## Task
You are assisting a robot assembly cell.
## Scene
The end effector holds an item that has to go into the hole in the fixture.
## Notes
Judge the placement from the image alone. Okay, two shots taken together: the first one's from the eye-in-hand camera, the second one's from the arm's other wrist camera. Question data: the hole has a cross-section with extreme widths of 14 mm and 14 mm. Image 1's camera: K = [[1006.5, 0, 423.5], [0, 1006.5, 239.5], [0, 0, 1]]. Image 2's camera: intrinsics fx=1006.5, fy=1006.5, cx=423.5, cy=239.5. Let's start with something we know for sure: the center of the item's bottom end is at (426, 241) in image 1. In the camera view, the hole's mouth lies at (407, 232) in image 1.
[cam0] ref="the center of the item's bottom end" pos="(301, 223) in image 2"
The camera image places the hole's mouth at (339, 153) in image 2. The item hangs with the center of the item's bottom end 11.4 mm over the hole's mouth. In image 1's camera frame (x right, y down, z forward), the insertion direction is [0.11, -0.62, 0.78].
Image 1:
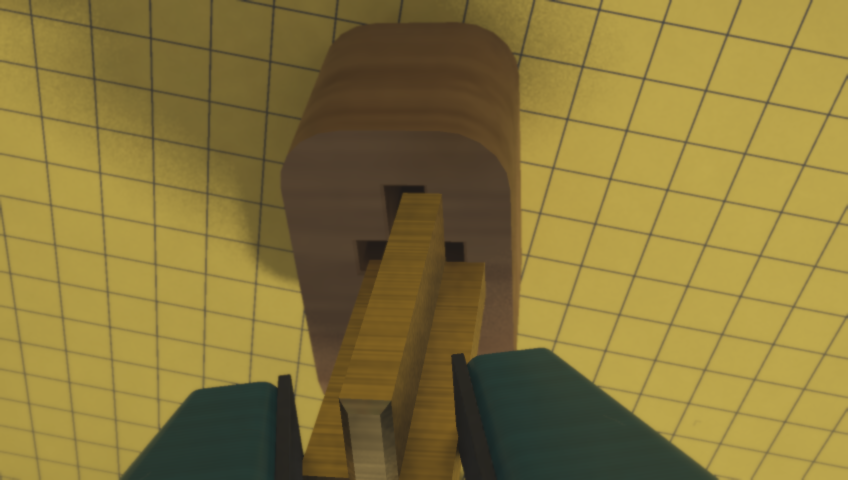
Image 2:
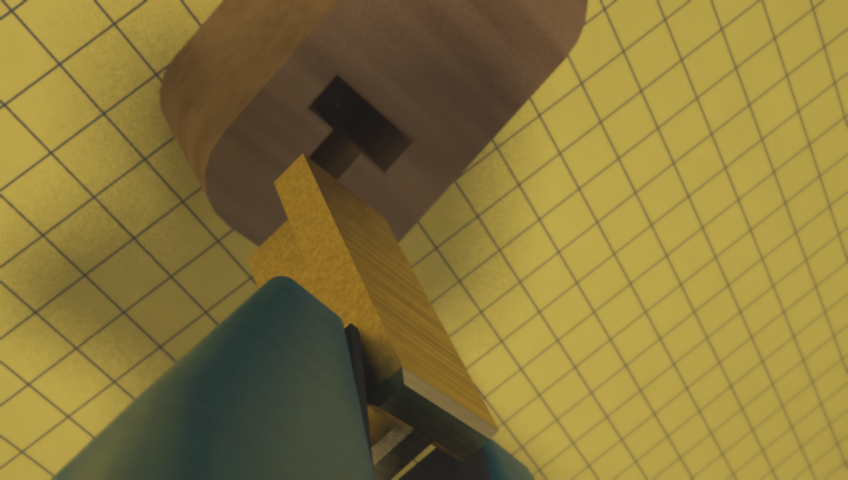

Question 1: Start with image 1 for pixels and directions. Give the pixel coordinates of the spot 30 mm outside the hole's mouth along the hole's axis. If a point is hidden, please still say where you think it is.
(371, 409)

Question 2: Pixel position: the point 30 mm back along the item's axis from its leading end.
(382, 417)

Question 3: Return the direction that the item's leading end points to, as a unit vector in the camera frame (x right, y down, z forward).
[0.13, -0.52, 0.85]

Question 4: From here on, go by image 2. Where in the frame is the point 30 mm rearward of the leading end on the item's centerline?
(377, 407)

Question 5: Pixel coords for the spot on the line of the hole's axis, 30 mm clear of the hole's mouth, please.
(440, 271)

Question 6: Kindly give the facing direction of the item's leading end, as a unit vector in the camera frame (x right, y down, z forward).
[-0.32, -0.55, 0.77]

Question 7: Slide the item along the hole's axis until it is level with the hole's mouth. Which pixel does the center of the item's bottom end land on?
(272, 181)

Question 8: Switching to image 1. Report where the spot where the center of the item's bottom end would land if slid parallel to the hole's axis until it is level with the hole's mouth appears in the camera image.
(436, 183)

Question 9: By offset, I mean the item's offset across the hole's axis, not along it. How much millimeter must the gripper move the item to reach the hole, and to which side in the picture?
2.4 mm to the left

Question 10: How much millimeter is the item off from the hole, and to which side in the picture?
2.4 mm to the right

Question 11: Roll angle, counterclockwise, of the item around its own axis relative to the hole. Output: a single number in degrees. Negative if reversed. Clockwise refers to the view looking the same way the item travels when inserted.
0

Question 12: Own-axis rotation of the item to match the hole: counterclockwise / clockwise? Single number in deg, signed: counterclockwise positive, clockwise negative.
0

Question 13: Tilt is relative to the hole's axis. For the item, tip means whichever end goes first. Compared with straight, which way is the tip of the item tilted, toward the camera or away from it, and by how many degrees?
Away from the camera, 7°

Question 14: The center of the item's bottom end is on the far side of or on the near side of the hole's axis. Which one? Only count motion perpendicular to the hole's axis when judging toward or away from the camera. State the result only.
near side

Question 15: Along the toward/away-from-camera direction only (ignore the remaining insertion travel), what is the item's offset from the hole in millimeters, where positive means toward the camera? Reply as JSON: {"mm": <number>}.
{"mm": 8.4}

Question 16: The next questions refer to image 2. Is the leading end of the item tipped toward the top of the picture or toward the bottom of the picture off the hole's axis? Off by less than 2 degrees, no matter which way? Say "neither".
up

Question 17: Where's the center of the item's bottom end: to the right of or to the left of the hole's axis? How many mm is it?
left, 8.5 mm

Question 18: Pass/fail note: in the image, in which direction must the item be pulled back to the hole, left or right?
Right

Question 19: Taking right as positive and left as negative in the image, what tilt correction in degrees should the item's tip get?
-5°

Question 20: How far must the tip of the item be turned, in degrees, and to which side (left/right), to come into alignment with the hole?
5 degrees, left
